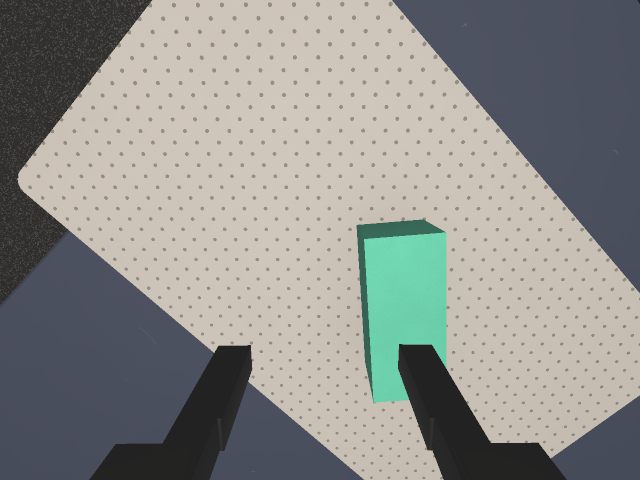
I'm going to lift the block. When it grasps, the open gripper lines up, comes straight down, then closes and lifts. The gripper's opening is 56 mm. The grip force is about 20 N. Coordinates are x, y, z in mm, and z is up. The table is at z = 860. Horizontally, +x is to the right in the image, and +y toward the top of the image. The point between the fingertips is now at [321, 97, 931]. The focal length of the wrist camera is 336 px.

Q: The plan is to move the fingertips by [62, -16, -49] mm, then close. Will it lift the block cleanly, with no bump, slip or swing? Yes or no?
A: No
